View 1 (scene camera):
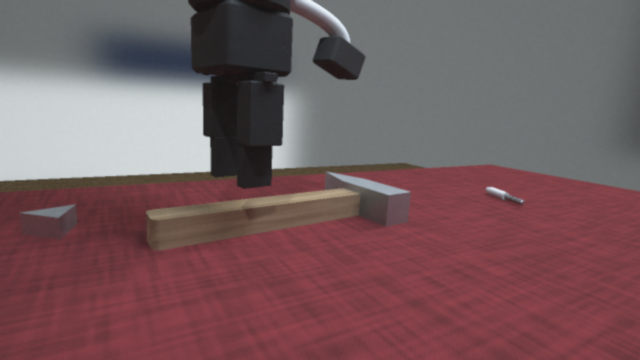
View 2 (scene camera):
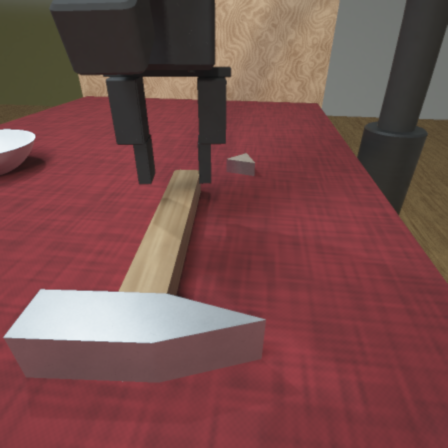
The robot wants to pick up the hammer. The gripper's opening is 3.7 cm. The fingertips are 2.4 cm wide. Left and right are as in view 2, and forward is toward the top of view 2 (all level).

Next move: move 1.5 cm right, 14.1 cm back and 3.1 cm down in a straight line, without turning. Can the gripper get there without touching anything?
No.
